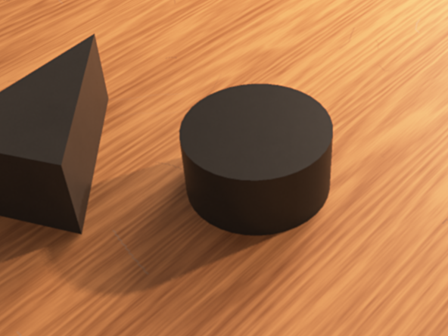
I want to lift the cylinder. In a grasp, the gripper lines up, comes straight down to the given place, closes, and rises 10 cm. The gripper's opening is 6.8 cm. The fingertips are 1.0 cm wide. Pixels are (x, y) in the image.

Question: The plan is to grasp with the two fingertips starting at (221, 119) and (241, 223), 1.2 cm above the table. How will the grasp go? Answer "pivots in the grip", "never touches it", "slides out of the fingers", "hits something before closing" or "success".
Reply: success
